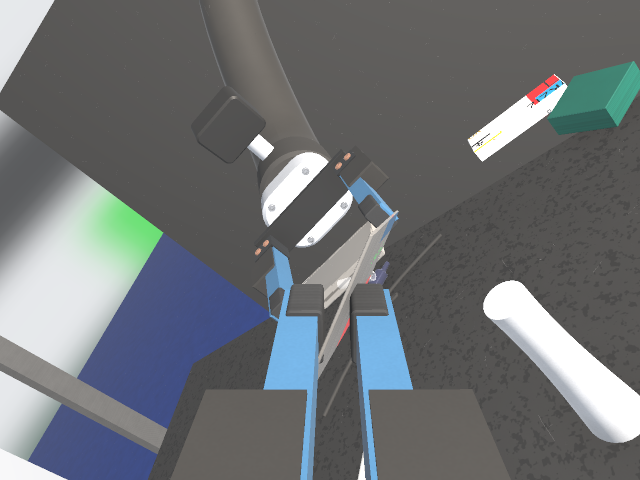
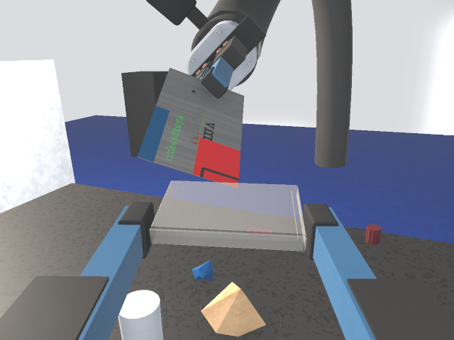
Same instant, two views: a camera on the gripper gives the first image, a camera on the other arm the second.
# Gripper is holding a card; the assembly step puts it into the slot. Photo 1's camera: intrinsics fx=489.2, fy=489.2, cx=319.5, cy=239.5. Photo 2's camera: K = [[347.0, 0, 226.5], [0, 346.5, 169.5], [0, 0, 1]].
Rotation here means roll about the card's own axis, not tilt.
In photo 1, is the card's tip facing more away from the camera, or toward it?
away
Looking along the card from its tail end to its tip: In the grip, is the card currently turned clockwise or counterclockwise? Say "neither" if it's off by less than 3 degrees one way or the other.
clockwise
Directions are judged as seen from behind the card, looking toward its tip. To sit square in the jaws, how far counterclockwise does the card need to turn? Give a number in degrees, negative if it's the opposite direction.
23
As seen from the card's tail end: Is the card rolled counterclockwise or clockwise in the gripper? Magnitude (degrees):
clockwise, 23 degrees
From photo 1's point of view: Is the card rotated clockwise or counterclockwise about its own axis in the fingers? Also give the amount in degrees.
clockwise, 23 degrees
